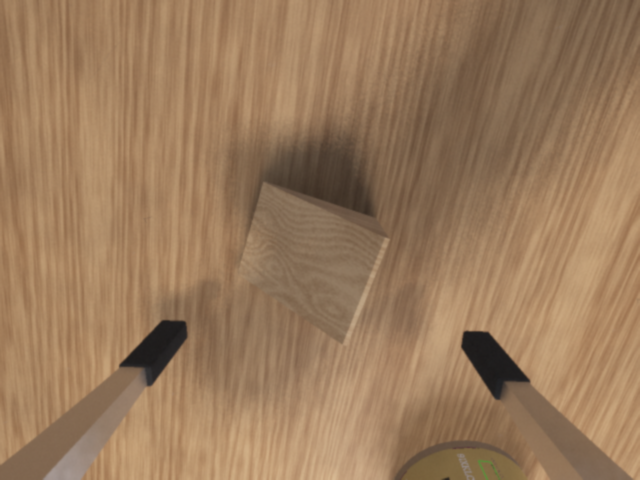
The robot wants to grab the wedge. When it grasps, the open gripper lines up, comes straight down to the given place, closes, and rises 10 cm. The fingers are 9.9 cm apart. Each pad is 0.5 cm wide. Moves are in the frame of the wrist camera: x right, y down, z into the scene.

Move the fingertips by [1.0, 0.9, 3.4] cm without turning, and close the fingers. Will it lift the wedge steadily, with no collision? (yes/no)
no

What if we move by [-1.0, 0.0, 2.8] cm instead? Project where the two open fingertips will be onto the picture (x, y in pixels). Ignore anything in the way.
[189, 313] and [412, 320]

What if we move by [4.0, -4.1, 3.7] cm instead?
[302, 223] and [514, 229]

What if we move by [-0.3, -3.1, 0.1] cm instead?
[180, 245] and [452, 253]
